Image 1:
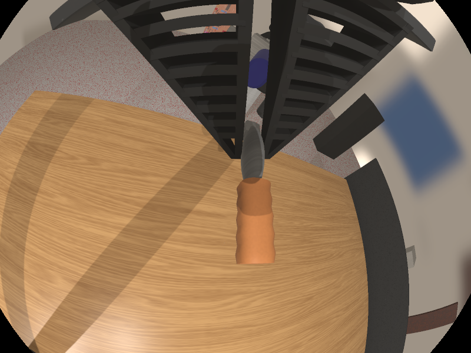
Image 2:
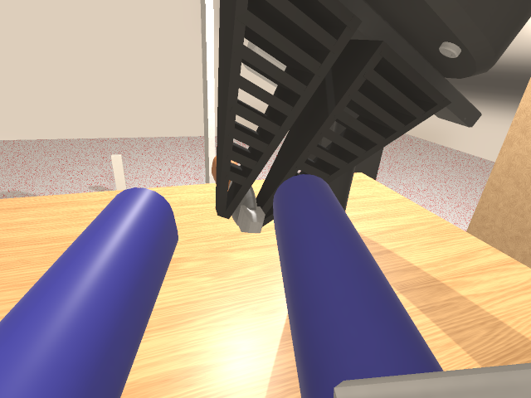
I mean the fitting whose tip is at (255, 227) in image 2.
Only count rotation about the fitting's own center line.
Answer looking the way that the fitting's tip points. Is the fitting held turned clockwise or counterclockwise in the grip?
Clockwise
